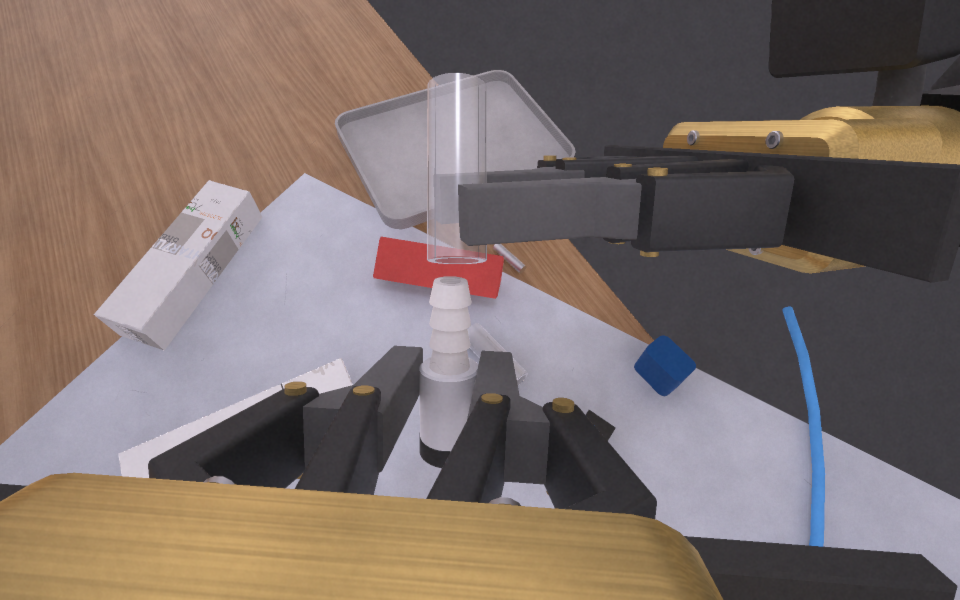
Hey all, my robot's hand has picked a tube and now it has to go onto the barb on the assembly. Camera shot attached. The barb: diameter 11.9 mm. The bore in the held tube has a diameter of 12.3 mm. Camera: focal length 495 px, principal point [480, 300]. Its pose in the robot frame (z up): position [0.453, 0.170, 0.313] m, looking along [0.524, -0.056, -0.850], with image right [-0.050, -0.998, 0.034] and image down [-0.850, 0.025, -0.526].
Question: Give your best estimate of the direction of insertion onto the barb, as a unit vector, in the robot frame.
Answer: [-0.64, 0.04, -0.77]

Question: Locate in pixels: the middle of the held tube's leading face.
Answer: [456, 260]

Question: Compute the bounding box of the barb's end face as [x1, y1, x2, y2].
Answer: [433, 276, 467, 285]

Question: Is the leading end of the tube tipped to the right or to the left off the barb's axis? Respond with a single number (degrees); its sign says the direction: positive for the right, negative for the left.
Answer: +1

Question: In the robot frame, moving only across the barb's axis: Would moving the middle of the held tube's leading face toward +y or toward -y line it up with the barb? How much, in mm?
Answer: 2 mm +y

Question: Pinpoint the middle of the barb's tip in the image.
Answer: [450, 280]

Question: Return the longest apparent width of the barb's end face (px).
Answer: 34

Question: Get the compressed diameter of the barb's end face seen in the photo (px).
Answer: 9

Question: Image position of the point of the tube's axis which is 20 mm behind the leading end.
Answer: [456, 189]

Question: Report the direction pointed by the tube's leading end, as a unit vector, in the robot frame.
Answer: [-0.87, 0.02, -0.49]

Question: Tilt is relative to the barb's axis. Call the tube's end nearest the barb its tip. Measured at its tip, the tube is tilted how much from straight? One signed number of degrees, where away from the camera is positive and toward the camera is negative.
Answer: -21°

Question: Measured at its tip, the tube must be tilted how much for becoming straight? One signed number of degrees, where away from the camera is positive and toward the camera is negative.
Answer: +21°

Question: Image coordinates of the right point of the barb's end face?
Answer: [467, 281]

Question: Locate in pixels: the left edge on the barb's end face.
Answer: [433, 280]

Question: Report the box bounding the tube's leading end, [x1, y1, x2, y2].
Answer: [427, 257, 486, 264]

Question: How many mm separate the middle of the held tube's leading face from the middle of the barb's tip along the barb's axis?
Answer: 5 mm

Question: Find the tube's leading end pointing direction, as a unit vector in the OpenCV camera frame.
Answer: [0.00, 1.00, -0.04]

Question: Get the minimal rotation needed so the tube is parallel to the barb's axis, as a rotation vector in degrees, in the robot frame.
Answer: [0, -21, -1]

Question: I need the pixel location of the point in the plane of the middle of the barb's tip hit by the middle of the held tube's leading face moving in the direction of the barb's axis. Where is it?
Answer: [456, 279]
